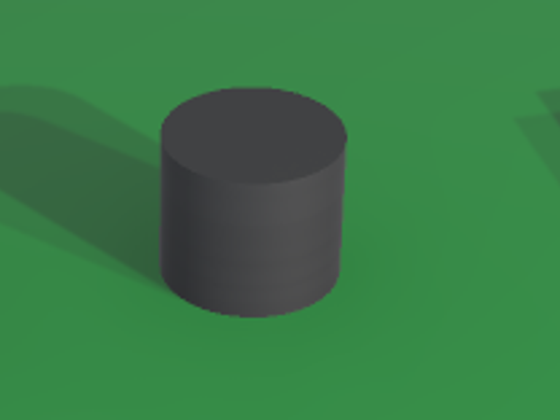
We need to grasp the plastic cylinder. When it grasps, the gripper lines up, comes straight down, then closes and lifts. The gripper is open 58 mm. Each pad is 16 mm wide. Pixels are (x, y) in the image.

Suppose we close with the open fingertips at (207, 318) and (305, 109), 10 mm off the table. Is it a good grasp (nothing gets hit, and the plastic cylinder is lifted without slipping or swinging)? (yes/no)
yes
